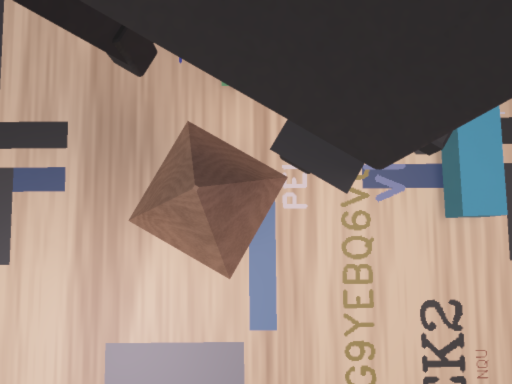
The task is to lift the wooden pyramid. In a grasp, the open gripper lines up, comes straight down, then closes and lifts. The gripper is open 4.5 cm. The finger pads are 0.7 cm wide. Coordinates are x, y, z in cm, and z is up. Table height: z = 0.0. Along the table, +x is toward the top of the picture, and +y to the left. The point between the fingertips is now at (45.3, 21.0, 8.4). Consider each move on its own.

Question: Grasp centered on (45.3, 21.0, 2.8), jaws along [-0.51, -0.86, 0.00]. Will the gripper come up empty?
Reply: Yes.

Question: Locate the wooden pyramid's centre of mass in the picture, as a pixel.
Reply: (205, 196)

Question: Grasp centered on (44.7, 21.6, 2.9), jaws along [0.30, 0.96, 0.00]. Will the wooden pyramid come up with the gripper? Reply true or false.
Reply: false

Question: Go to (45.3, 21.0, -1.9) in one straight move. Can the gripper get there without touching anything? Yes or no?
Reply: No
